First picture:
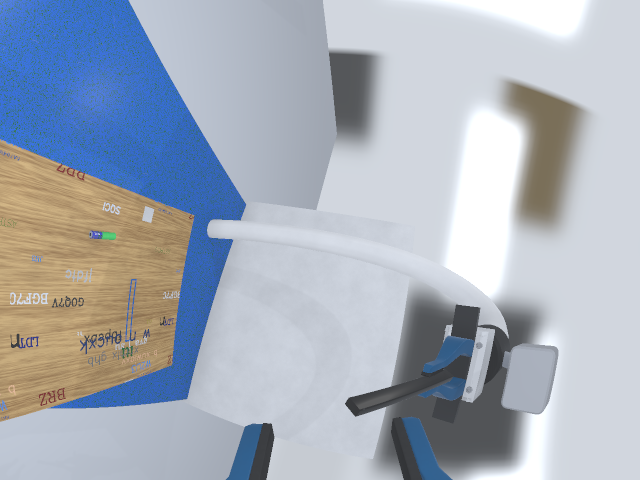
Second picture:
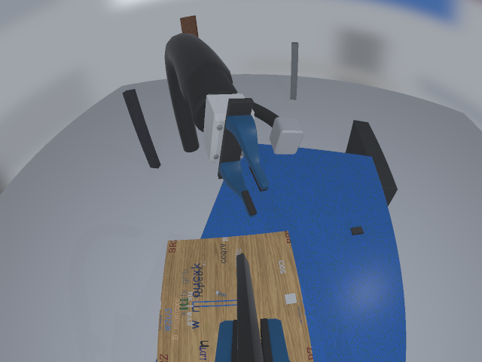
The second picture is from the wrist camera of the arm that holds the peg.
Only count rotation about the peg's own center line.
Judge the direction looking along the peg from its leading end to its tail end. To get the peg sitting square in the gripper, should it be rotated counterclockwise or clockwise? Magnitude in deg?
counterclockwise, 23 degrees
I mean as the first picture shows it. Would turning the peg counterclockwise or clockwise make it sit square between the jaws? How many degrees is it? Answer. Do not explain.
counterclockwise, 23 degrees
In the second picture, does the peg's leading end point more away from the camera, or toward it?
away
